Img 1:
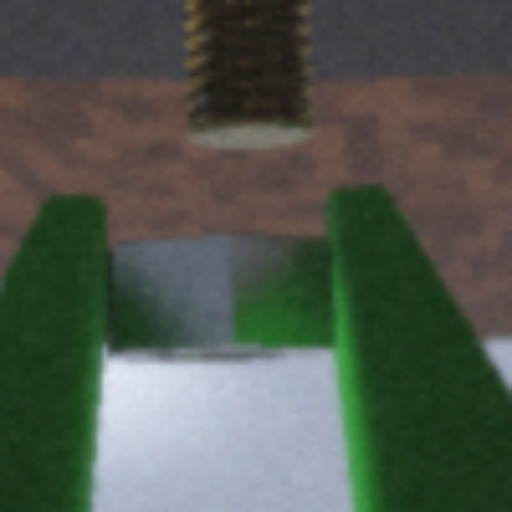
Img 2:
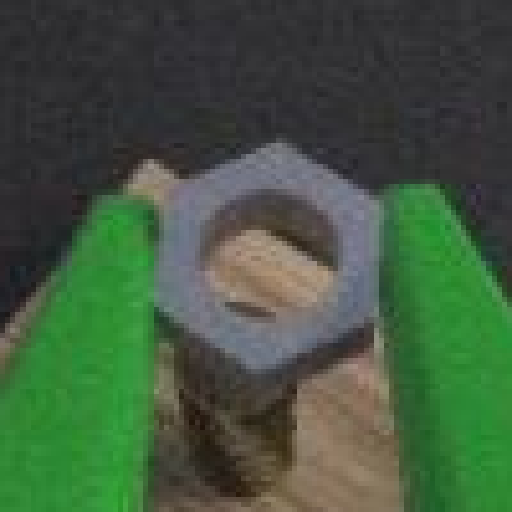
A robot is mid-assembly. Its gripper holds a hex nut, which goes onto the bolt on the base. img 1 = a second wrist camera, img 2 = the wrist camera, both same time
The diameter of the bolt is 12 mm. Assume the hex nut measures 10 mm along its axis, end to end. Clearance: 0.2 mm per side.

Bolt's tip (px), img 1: (251, 137)
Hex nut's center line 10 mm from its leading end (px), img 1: (219, 354)
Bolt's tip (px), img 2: (235, 356)
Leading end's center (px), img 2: (268, 289)
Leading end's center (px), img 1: (217, 248)
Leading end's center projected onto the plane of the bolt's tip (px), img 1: (215, 146)
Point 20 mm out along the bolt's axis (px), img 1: (256, 352)
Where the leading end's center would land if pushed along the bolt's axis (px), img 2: (269, 319)
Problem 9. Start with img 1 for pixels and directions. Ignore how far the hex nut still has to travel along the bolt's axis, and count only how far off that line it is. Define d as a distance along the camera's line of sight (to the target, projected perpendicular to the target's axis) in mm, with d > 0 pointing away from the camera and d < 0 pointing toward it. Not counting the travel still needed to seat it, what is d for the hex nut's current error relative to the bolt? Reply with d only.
3.8
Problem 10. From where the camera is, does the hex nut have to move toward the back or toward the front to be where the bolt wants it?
front
